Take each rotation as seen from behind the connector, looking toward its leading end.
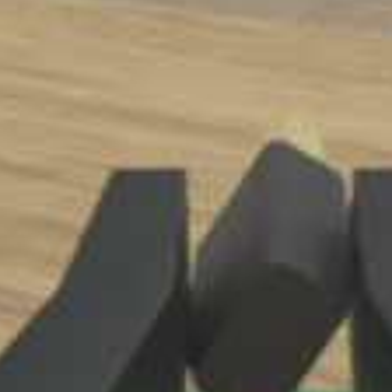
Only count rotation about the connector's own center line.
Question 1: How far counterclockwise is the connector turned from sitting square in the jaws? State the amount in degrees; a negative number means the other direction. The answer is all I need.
-32

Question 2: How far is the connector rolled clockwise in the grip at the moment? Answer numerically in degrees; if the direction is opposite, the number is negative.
32
